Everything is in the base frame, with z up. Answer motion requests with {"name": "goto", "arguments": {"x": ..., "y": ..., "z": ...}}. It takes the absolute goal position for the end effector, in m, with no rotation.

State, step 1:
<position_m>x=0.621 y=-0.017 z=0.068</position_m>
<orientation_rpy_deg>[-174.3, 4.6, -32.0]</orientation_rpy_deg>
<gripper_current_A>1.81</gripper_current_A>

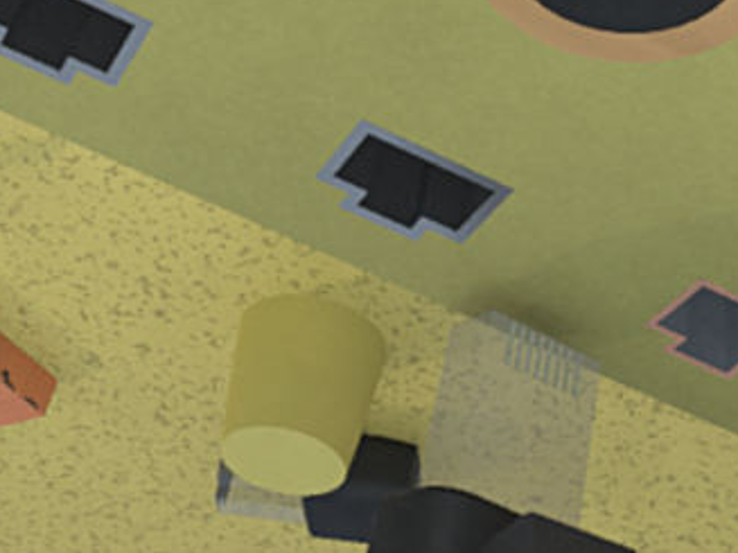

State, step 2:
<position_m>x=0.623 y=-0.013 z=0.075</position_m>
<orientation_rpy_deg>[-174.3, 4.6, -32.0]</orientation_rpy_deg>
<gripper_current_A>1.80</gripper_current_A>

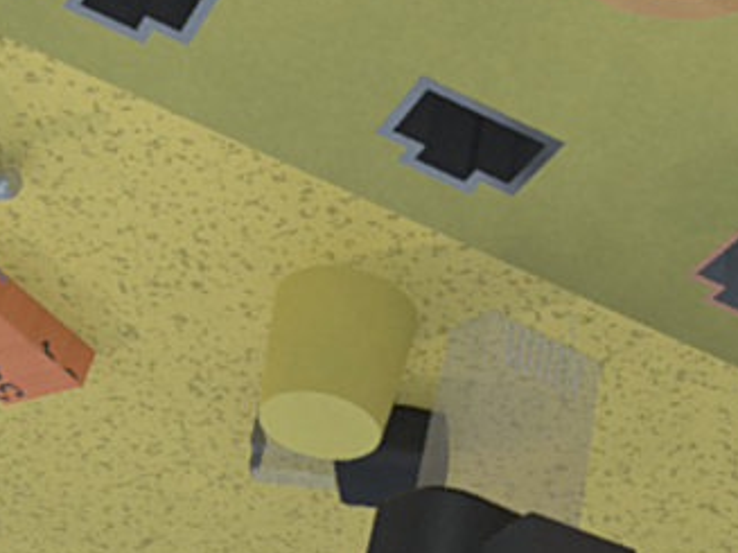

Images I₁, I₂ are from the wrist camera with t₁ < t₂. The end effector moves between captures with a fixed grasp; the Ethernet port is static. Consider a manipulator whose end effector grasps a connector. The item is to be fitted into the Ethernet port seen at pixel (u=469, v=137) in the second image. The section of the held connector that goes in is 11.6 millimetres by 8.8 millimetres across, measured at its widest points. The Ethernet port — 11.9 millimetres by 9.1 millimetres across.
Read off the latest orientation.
[-174.3, 4.6, -32.0]
